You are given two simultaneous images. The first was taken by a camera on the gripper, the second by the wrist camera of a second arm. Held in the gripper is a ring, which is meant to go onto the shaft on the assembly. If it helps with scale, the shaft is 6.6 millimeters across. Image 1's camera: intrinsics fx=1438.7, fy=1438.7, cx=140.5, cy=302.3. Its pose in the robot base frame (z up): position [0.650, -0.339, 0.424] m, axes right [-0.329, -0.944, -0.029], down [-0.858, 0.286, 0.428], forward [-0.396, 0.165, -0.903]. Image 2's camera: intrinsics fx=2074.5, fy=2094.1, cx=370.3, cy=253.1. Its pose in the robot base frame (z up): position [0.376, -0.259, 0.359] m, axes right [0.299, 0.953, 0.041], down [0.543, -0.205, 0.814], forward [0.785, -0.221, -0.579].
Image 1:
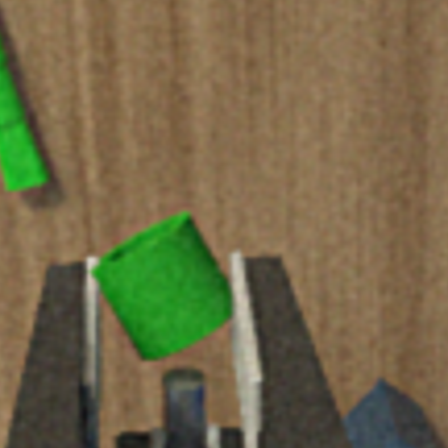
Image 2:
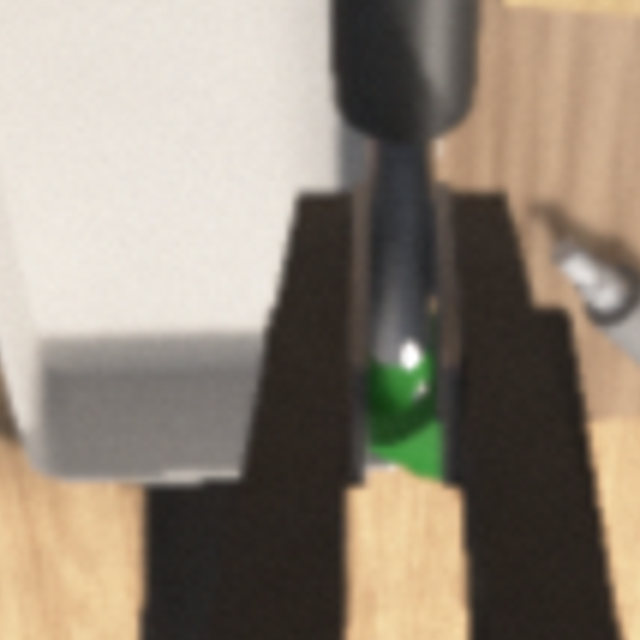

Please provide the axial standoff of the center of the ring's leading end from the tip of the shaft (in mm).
7.3

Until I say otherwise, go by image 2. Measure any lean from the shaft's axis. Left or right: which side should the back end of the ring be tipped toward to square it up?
Left

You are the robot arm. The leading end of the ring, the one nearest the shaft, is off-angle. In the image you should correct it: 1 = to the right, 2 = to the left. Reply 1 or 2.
1

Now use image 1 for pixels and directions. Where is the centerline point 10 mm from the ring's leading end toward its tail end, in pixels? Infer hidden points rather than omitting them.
(156, 272)

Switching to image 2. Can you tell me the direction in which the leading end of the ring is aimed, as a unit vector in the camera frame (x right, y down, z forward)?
[-0.47, -0.34, -0.81]

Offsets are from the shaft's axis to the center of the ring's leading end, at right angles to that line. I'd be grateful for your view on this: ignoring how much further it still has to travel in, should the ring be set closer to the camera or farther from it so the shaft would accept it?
closer

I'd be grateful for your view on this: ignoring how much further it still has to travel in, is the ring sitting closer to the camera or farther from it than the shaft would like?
farther

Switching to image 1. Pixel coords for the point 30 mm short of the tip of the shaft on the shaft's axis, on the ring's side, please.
(180, 191)

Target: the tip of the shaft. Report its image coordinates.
(183, 378)

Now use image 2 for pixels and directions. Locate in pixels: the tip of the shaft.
(399, 341)

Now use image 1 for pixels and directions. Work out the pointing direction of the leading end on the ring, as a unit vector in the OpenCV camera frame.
[0.50, 0.84, 0.19]

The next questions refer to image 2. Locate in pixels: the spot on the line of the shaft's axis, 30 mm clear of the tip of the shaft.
(396, 497)

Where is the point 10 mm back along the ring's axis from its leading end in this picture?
(428, 399)

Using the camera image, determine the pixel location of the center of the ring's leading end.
(387, 372)

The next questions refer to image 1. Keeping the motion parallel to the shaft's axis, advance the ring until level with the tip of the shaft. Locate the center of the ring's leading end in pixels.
(191, 373)

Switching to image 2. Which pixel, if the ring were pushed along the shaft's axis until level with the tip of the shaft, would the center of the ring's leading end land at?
(387, 331)

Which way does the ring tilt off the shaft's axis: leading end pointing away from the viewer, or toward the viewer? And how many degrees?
17 deg toward

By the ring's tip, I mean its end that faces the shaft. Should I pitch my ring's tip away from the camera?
Yes.

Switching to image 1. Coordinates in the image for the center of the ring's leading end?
(191, 330)

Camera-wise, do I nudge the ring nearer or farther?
nearer

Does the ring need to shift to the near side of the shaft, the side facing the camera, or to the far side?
near
